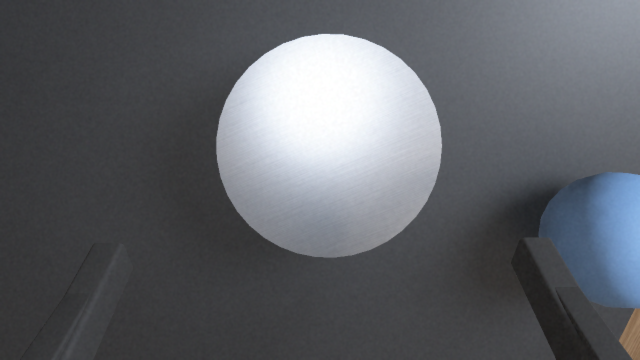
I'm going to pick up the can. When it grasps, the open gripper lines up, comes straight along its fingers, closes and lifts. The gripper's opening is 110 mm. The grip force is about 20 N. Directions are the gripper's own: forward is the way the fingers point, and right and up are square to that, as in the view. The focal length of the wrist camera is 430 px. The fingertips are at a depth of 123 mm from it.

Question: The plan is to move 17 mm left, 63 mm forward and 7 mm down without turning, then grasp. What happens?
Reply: A finger hits the can on the way in.

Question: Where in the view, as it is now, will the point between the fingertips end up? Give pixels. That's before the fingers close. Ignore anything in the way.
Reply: [280, 152]

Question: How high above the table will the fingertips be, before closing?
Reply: 20 mm

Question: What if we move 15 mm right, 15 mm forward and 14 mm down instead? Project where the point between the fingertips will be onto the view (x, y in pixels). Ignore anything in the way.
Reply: [366, 247]

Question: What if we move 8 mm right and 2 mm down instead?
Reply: [348, 257]
